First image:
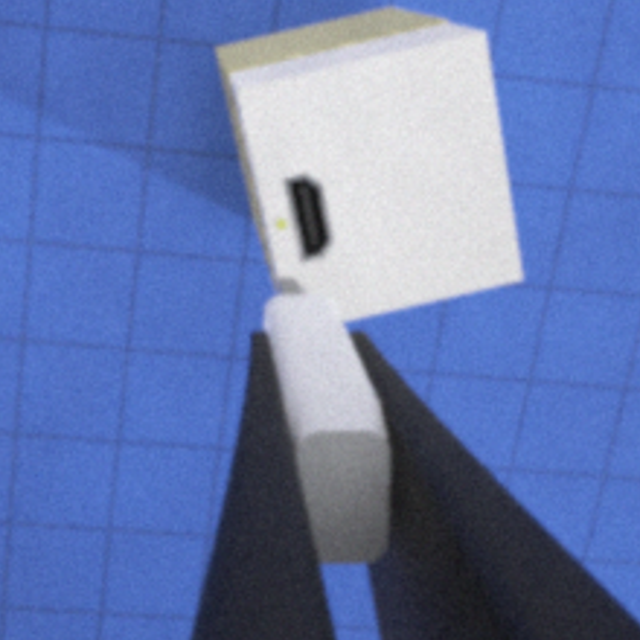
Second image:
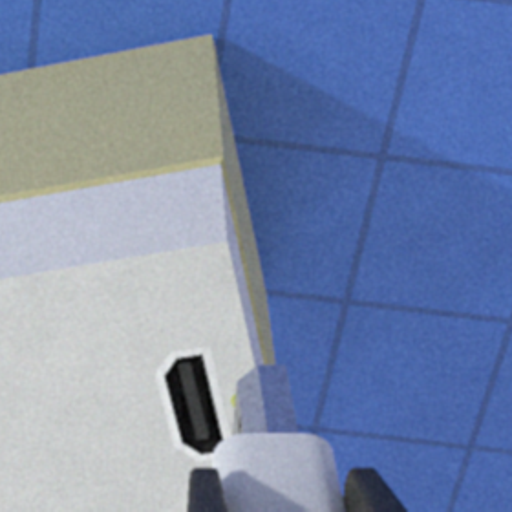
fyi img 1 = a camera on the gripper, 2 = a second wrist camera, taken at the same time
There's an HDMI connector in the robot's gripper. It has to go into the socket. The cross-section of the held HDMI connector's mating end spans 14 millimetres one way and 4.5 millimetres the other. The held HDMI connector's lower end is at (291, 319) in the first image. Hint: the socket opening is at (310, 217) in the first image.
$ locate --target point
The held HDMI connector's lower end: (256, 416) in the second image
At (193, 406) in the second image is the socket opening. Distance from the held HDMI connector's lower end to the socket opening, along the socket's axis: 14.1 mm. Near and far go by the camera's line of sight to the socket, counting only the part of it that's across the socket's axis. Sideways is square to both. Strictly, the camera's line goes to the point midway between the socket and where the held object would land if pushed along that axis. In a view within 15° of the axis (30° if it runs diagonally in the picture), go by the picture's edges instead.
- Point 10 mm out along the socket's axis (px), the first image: (322, 239)
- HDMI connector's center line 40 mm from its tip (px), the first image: (341, 492)
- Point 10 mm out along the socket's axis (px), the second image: (195, 472)
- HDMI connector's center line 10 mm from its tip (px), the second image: (269, 501)
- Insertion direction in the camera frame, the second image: [0.04, -0.43, 0.90]
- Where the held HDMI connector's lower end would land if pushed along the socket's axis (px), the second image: (247, 325)
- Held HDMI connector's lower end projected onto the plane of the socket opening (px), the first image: (278, 279)
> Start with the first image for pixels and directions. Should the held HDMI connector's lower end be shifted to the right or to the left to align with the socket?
Right
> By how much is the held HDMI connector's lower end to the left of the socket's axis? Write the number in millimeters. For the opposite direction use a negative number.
9
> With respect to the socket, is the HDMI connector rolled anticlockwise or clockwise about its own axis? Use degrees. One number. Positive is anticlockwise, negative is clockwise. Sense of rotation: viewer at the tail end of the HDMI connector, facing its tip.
-13
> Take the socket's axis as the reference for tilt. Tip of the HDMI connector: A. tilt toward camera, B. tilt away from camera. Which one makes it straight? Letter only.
A
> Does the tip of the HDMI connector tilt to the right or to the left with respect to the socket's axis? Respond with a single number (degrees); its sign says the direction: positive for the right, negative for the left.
1
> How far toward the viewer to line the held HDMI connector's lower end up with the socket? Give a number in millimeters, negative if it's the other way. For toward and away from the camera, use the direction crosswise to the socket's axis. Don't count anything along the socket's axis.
9
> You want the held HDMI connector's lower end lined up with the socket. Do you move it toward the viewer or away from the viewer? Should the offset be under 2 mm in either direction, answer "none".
Toward
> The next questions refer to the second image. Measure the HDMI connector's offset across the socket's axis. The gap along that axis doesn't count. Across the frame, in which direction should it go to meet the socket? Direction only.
left
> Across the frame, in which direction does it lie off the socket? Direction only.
right
